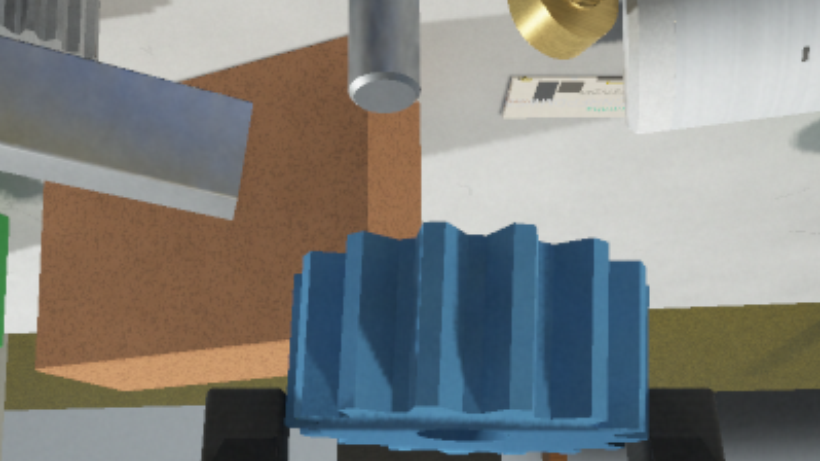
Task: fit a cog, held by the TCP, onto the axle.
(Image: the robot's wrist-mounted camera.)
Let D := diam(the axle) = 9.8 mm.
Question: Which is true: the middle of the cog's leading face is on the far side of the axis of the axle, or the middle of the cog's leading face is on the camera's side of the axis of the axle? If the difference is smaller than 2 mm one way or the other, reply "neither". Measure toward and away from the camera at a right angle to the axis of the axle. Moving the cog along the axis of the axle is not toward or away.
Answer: camera's side
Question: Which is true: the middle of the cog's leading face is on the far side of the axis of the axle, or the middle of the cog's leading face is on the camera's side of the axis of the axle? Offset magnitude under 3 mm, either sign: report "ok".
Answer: camera's side
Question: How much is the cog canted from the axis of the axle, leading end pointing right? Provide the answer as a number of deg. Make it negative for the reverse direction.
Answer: 3.1
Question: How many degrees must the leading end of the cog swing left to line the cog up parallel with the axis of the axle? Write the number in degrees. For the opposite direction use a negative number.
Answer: 3.1
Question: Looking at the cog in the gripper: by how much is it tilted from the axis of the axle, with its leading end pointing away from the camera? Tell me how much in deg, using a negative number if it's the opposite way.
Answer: 0.3
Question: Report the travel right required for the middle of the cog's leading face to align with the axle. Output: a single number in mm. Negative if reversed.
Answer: -10.4
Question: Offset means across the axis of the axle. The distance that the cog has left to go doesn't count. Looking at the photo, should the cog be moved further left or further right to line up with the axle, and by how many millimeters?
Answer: Further left, 10.4 mm
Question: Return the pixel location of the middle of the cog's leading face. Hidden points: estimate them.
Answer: (468, 288)
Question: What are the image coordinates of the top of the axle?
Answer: (384, 97)
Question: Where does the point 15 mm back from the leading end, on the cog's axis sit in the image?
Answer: (463, 407)
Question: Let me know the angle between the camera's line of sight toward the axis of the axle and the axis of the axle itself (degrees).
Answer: 60.2 deg
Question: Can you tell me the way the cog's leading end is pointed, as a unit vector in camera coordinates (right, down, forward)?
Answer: [0.05, -0.99, 0.13]
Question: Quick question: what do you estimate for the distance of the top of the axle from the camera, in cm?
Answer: 11.7 cm
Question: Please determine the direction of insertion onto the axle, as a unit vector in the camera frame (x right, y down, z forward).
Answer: [-0.01, -0.99, 0.12]
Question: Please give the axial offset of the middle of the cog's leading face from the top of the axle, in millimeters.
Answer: 28.2 mm
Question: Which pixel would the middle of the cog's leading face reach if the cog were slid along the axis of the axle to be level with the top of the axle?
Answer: (463, 75)
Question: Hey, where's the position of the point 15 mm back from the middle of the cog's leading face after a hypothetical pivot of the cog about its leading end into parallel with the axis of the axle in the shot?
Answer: (470, 407)
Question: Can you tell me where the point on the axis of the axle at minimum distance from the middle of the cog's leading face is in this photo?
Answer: (386, 300)
